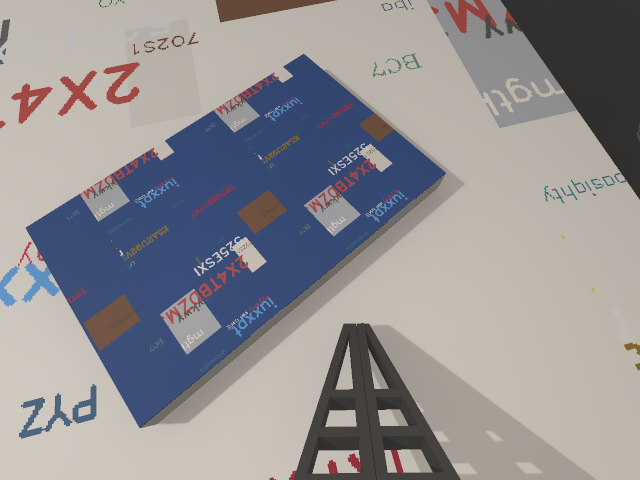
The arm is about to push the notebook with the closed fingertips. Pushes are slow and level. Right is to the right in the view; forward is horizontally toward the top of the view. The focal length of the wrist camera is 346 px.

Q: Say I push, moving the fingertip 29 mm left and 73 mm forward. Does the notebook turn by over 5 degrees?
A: Yes.
